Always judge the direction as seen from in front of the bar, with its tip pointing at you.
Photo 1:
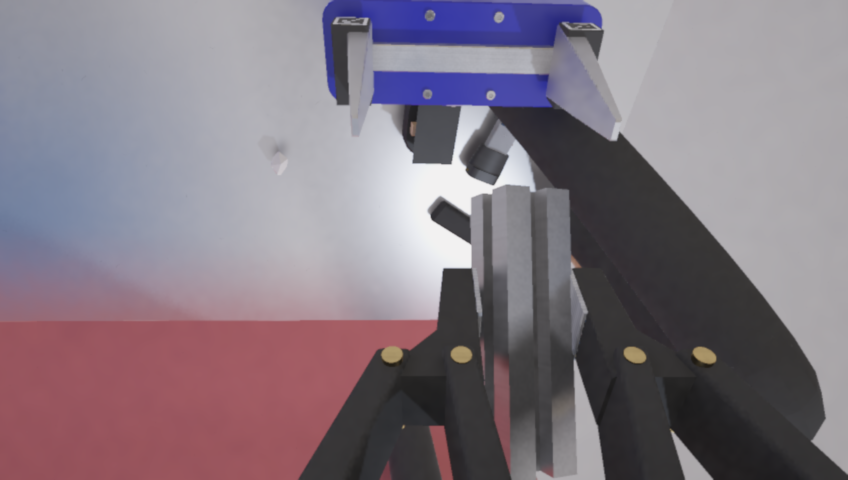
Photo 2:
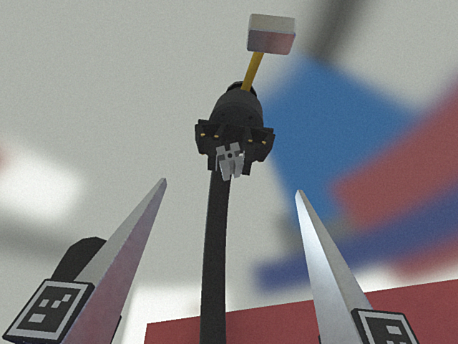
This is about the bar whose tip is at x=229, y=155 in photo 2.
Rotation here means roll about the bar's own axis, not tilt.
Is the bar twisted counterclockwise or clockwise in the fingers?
counterclockwise

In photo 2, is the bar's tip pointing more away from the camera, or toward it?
toward
